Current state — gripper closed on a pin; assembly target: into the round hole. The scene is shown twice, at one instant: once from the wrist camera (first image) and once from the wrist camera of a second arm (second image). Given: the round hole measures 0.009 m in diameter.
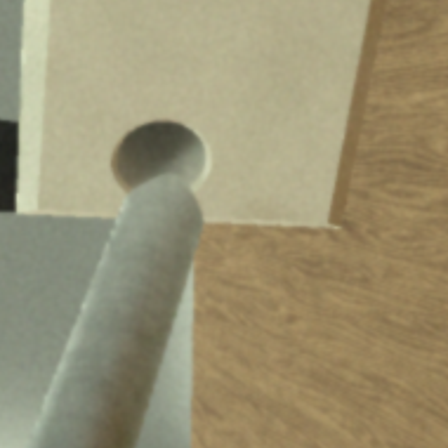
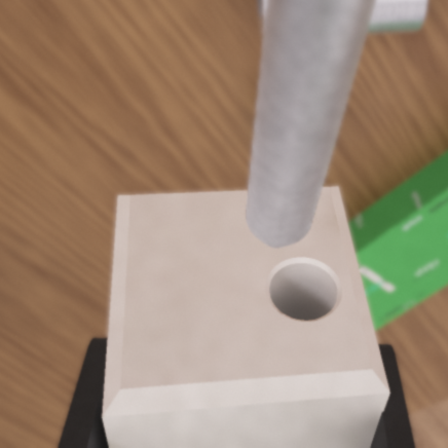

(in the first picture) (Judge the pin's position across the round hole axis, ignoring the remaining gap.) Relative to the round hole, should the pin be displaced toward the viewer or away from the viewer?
Away from the viewer
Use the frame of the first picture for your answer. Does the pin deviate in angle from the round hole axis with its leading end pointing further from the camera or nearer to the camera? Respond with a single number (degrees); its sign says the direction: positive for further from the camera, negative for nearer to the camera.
3
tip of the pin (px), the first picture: (171, 191)
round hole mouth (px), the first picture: (161, 162)
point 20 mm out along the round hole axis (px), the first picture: (173, 284)
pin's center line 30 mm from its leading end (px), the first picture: (99, 398)
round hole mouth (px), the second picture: (303, 288)
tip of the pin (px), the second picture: (275, 232)
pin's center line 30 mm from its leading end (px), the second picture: (306, 72)
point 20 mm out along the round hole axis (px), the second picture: (320, 181)
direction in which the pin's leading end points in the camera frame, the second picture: [-0.09, 0.55, 0.83]
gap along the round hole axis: 12 mm
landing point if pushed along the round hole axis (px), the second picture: (270, 291)
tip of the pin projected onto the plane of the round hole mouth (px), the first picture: (163, 123)
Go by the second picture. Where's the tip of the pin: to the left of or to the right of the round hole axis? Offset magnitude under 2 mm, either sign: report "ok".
left
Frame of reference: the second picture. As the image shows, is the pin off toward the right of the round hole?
No
